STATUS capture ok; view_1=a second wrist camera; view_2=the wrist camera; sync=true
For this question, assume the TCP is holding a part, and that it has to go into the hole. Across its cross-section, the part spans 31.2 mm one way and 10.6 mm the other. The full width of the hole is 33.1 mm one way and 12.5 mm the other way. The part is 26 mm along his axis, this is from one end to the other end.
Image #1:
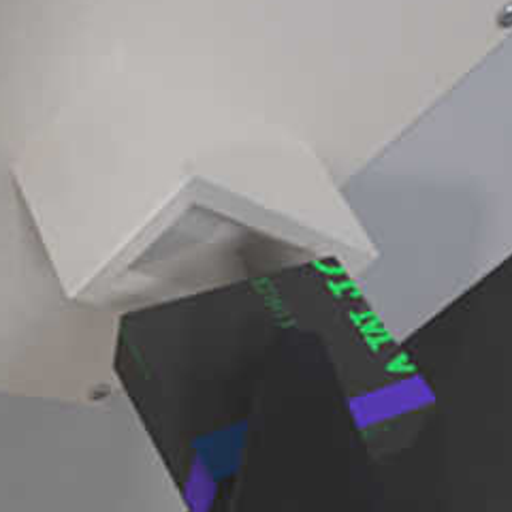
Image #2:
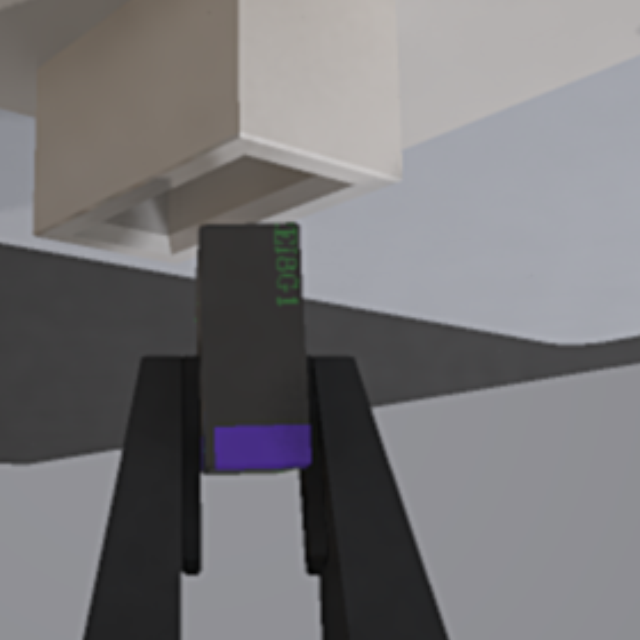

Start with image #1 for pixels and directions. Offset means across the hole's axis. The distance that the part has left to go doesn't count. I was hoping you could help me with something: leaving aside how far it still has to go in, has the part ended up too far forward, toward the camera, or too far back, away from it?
forward
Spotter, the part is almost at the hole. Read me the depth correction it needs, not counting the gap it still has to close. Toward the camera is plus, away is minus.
-7 mm
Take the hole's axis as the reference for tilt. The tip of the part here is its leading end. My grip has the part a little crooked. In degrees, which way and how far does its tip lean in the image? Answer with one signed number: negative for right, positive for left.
4°
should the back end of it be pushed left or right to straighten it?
left
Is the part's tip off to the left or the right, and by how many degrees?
The left, 4°
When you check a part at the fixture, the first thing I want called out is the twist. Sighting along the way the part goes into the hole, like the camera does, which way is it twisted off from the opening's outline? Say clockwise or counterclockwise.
counterclockwise
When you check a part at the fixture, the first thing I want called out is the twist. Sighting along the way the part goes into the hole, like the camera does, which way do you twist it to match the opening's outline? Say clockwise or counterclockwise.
clockwise
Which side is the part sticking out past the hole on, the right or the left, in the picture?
left
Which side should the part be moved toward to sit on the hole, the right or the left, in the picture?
right
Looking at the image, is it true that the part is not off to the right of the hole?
Yes
